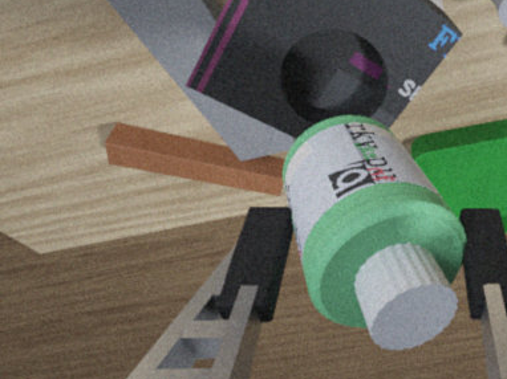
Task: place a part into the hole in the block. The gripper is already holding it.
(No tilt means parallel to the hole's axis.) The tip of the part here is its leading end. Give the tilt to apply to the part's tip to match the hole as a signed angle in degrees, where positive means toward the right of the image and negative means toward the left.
+10°
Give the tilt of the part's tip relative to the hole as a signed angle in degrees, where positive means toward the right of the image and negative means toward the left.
-10°
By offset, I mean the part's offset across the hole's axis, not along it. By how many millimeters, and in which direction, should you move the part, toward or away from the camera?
9.6 mm toward the camera
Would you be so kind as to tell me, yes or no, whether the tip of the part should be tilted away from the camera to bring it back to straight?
No
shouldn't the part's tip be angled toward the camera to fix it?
yes
